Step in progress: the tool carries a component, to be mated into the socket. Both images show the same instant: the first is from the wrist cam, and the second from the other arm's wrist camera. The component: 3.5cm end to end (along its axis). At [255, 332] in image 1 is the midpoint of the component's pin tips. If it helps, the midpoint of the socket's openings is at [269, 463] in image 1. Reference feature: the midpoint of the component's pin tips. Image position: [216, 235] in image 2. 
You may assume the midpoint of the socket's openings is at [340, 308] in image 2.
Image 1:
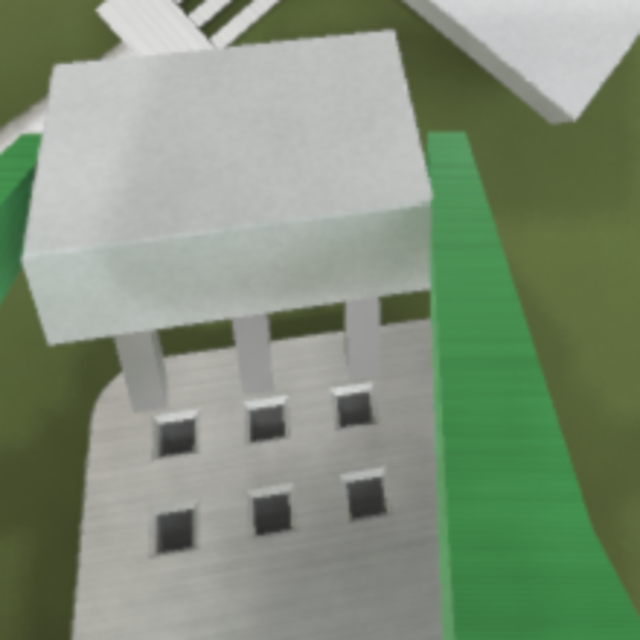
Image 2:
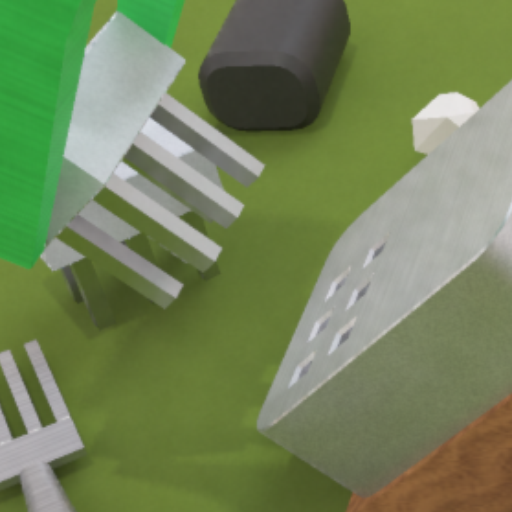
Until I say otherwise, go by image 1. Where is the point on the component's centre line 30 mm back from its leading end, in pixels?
[234, 159]
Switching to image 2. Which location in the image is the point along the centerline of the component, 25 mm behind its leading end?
[88, 146]
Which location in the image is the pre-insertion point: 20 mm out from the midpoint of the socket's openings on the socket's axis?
[247, 242]
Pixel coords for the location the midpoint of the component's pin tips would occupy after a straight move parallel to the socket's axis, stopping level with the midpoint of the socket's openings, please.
[331, 316]
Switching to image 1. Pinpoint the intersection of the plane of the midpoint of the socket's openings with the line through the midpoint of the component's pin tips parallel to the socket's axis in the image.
[267, 442]
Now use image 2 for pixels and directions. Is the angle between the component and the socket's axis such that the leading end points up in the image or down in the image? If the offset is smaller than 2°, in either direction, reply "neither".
neither
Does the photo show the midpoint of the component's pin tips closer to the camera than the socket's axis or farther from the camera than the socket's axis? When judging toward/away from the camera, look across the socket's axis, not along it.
Farther
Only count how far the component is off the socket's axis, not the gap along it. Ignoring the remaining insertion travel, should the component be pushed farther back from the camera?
No.
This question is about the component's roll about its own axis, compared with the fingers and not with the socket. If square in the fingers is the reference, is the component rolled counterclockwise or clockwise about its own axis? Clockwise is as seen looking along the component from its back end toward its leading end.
Counterclockwise
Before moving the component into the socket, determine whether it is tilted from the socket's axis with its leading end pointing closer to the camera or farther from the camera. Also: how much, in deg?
0°
